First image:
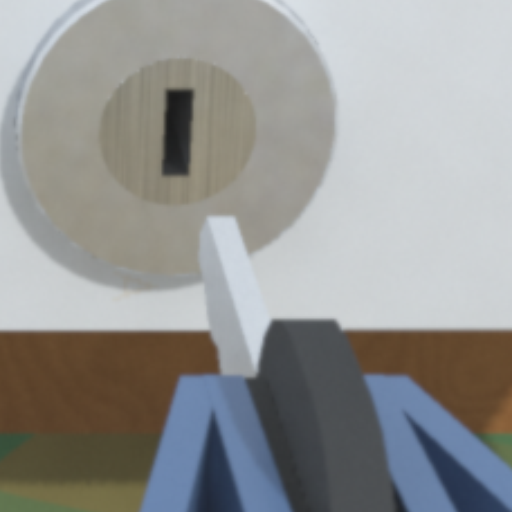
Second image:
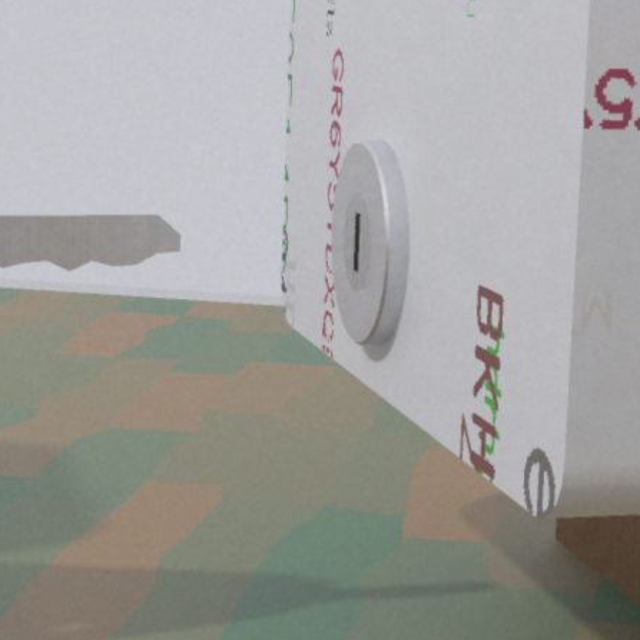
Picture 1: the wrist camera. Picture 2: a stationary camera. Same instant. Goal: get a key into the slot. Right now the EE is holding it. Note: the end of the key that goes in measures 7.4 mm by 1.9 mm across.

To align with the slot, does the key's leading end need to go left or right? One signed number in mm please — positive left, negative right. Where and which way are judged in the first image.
-0.1
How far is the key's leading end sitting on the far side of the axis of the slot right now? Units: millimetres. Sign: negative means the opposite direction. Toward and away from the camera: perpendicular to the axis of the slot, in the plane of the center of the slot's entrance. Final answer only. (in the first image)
-0.1
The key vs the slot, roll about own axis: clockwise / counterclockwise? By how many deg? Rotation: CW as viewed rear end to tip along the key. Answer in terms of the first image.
0°
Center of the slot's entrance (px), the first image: [177, 132]
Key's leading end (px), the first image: [212, 246]
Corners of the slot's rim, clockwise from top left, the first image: [165, 88], [194, 88], [189, 175], [161, 176]
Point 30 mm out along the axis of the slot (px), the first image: [223, 280]
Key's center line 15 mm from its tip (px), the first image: [241, 340]
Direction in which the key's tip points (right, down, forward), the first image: [0.01, -0.41, 0.91]
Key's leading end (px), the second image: [179, 242]
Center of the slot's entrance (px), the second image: [357, 242]
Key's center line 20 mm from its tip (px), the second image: [25, 243]
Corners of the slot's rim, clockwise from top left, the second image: [355, 211], [360, 214], [358, 273], [353, 270]
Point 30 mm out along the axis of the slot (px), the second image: [135, 242]
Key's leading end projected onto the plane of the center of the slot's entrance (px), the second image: [357, 241]
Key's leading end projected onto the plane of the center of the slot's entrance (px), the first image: [176, 132]
